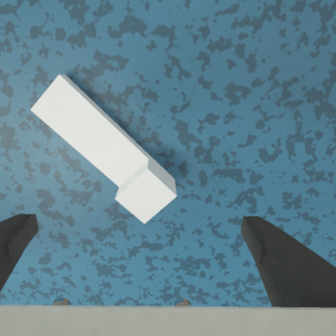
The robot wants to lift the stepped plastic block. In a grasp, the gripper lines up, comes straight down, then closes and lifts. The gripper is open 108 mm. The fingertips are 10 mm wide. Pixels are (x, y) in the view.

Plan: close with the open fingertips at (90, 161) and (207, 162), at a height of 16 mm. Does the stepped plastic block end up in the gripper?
No.
